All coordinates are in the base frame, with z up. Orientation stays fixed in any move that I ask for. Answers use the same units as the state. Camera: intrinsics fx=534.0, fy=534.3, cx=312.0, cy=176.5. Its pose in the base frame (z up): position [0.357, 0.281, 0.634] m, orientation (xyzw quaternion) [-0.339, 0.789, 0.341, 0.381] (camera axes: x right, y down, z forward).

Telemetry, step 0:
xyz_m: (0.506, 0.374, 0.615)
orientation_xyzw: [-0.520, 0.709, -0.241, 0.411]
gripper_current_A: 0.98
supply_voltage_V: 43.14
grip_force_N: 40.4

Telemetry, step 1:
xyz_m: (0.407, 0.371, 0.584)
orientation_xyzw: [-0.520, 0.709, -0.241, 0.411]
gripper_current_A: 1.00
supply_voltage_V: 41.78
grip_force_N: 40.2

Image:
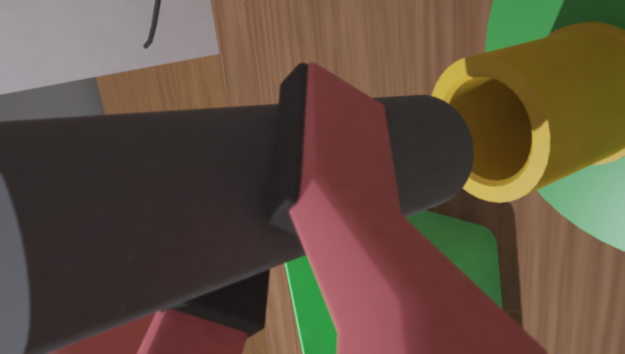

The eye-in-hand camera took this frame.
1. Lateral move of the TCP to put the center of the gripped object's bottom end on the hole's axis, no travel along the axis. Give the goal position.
(0.407, 0.371, 0.584)
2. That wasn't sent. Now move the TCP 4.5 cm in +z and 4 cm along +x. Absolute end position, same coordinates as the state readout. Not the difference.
(0.447, 0.371, 0.629)
